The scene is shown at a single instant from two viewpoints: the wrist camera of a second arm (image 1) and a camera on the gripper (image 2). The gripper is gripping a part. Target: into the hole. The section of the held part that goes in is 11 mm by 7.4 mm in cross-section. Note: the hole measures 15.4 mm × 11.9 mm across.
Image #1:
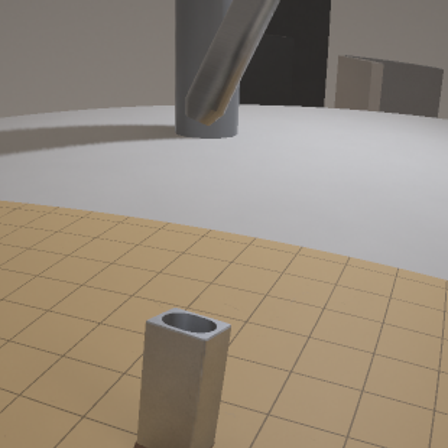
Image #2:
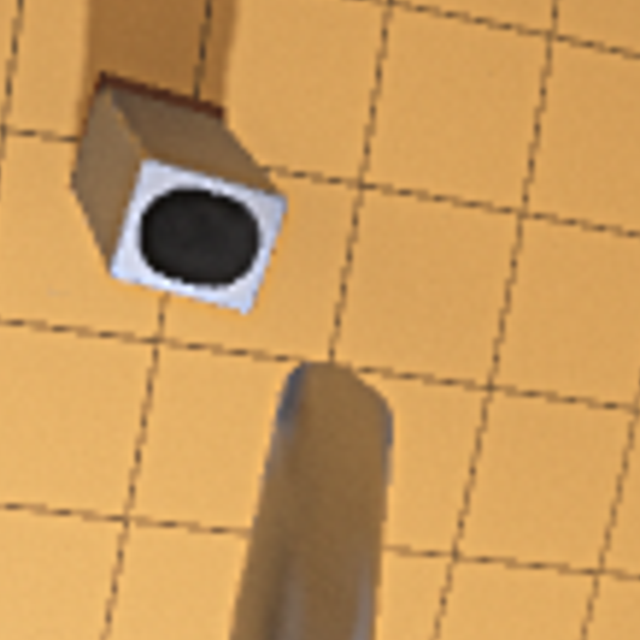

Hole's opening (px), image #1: x=189, y=322
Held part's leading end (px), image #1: x=197, y=120
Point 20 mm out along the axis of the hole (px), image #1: x=197, y=250
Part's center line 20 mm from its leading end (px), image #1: x=232, y=48
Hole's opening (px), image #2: x=199, y=237
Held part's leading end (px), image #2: x=339, y=390
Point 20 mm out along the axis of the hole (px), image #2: x=233, y=294
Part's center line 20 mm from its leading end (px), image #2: x=324, y=498
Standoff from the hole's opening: 53.1 mm
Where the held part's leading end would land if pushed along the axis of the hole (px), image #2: x=223, y=216
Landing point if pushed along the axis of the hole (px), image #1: x=176, y=323
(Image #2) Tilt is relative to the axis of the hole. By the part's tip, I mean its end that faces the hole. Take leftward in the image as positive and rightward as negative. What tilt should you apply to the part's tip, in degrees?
18°
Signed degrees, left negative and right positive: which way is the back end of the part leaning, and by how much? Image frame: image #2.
-18°
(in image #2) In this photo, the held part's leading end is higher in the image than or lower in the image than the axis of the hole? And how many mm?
2.7 mm higher
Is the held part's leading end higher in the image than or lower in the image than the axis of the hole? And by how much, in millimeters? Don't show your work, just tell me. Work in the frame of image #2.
2.7 mm higher
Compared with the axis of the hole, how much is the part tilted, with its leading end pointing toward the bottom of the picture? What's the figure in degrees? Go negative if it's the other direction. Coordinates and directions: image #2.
-4
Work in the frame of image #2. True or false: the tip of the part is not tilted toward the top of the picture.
False
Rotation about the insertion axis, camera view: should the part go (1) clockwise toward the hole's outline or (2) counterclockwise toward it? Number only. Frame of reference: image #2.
2
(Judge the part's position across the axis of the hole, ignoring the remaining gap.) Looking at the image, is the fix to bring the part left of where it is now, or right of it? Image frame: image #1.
The fix is to bring it right.
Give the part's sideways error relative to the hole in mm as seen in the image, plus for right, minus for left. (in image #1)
-3.4 mm
